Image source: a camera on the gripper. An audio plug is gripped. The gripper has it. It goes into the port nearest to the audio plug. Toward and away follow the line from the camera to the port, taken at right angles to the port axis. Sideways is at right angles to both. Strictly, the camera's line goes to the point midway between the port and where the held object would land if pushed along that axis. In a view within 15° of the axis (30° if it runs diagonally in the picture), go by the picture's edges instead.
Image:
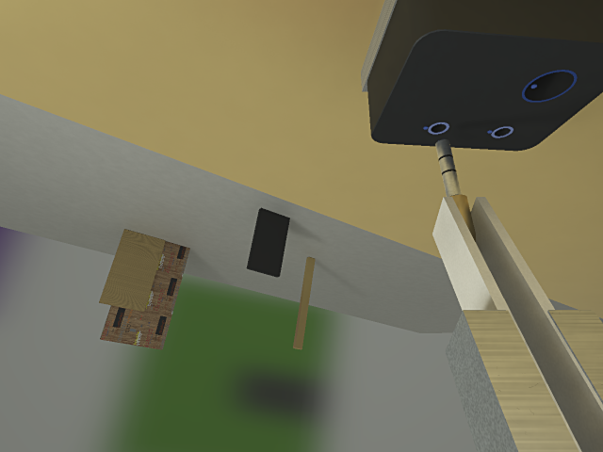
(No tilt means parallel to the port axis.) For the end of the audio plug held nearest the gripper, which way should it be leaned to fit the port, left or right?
left
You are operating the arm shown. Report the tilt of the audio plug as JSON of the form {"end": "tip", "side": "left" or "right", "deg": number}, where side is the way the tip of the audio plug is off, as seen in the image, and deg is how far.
{"end": "tip", "side": "left", "deg": 3.2}
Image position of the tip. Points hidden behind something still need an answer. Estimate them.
(441, 141)
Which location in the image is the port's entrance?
(438, 128)
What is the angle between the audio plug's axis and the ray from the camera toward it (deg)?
60.9°
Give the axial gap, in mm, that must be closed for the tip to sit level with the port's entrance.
7.3 mm
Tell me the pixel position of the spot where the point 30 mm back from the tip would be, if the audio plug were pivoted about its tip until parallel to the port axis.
(450, 199)
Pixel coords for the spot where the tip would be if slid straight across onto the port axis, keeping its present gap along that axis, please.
(440, 141)
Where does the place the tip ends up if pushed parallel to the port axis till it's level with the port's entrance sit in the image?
(440, 128)
